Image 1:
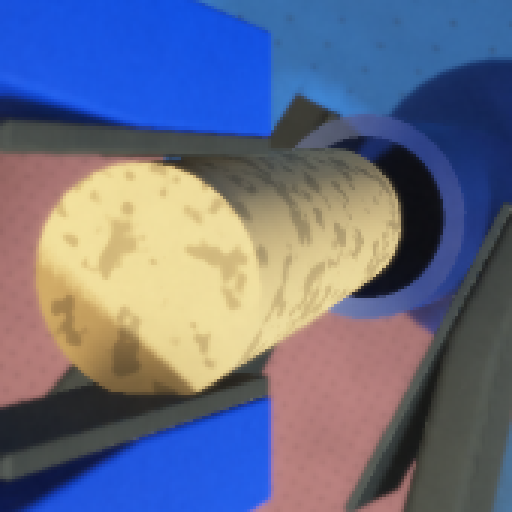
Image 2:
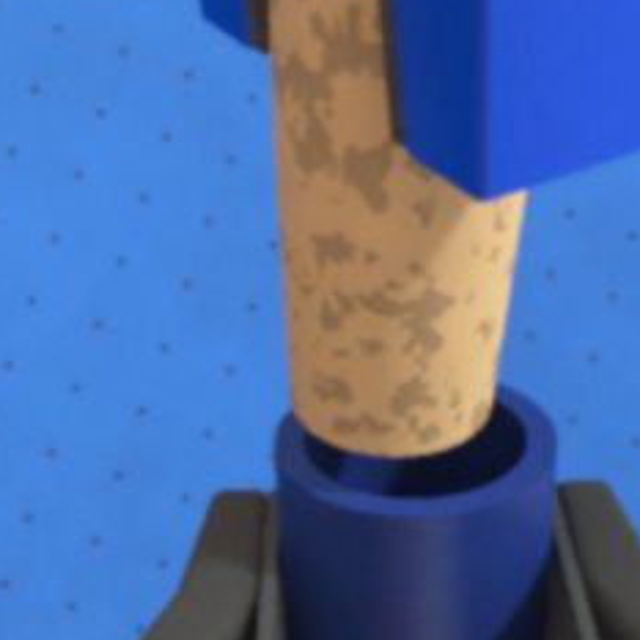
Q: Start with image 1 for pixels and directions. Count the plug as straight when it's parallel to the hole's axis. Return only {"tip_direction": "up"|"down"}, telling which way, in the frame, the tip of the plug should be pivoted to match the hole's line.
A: {"tip_direction": "down"}
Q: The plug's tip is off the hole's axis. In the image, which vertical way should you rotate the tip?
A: Down
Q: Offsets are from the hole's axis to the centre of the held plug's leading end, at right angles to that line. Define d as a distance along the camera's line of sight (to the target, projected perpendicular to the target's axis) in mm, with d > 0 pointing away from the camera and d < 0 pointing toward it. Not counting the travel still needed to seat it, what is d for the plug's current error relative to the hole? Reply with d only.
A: 2.4
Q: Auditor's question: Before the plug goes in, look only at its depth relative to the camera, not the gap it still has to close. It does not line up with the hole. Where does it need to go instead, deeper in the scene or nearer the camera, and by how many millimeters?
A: Nearer the camera, 2.4 mm
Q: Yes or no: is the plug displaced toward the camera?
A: No
